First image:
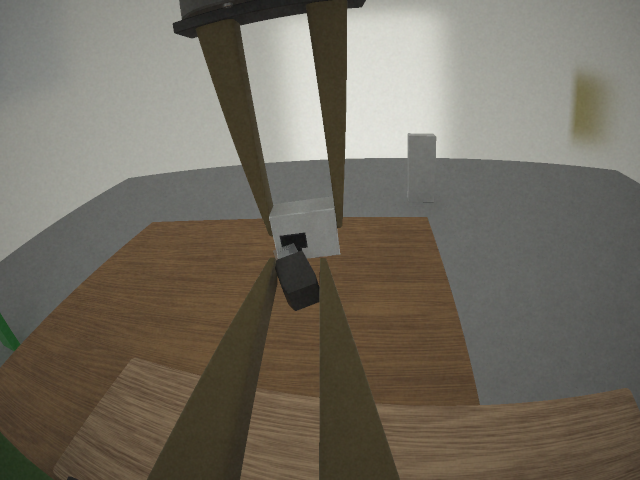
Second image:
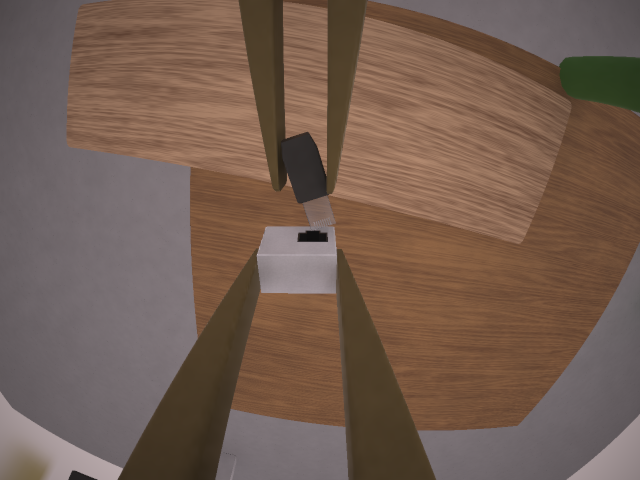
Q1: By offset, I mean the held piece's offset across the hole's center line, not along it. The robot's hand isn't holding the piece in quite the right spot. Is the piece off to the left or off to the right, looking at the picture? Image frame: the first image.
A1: It's off to the left.

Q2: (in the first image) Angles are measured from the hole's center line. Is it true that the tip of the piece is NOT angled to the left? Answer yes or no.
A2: no

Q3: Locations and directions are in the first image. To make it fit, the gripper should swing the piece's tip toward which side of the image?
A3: Right

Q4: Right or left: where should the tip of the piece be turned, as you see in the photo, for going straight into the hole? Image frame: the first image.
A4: right

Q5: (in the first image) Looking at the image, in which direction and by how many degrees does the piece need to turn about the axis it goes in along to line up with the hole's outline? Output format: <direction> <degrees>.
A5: clockwise 7

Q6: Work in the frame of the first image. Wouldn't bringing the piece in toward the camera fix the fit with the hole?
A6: Yes
